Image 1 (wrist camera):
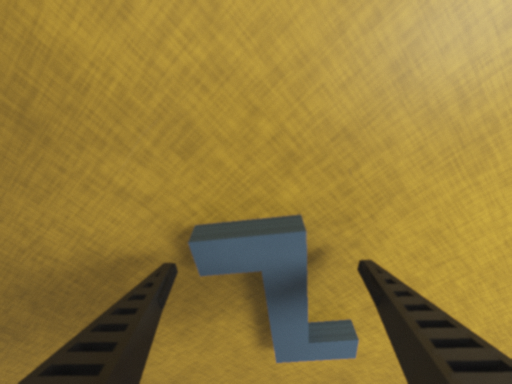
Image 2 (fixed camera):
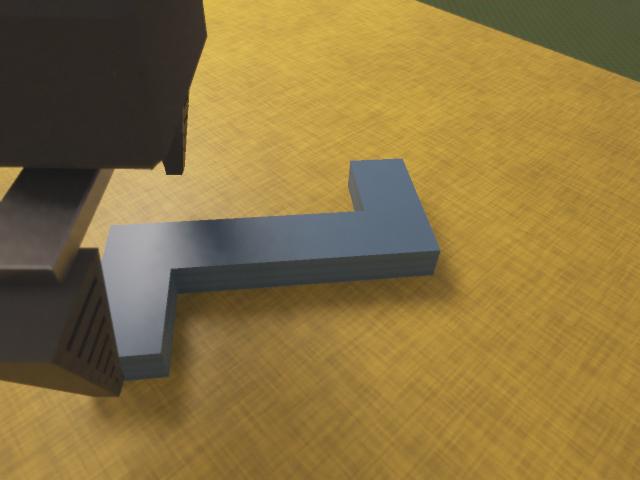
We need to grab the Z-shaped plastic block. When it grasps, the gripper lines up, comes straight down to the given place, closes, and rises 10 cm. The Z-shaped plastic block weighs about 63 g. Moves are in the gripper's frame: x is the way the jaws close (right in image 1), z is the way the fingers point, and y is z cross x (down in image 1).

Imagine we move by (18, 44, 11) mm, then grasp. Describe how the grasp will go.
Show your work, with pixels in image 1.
Open fingertips: (222, 302) and (365, 300)
Their height above the table: 7 mm
Way in: clear.
The fingers overlap it by 7 mm from their tips.
Width at the pads: 25 mm
Once gripped, the pads press on it about 5° from head-on.
Weight: about 63 g
Center of mass: (286, 301), 2 mm horizontally from the middle of where it's gripped
The pads can hold that.
Answer: It's held firmly, and lifts cleanly.

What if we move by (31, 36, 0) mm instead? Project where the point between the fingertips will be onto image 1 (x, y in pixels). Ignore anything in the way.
(319, 308)

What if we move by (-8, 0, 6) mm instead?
(251, 257)

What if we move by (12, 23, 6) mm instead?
(286, 286)

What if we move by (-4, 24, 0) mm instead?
(260, 295)

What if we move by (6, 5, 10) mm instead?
(277, 258)
